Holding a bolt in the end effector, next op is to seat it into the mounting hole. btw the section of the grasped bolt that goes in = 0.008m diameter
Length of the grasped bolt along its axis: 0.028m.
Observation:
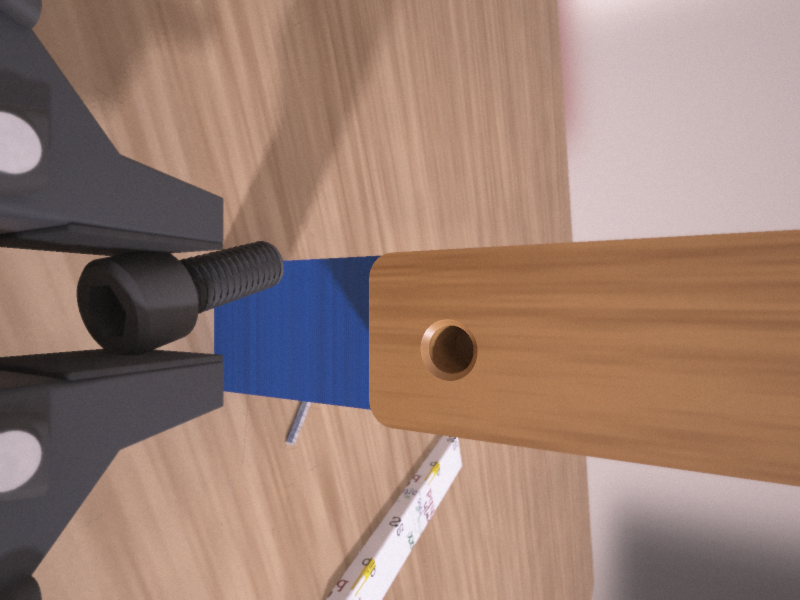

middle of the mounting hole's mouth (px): [448, 350]
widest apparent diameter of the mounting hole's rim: 49 px
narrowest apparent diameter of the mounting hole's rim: 45 px
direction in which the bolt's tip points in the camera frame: [0.44, -0.27, 0.86]
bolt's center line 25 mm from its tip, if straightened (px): [120, 250]
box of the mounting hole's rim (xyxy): [426, 325, 471, 374]
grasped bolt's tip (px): [266, 263]

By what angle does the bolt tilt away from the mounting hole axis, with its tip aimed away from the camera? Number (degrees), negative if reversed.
2

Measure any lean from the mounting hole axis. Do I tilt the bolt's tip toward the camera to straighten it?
Yes.

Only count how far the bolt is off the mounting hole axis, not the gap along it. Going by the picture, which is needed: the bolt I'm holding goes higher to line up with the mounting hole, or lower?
lower
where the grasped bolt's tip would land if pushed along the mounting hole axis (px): [336, 270]

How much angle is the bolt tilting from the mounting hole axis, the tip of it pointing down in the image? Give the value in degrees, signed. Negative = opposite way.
-15

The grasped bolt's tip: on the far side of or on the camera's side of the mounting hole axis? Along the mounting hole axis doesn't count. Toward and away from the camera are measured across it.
far side

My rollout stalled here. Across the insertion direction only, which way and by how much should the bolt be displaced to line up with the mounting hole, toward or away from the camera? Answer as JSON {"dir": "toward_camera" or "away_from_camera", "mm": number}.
{"dir": "toward_camera", "mm": 24}
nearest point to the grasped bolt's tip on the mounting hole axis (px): [393, 361]
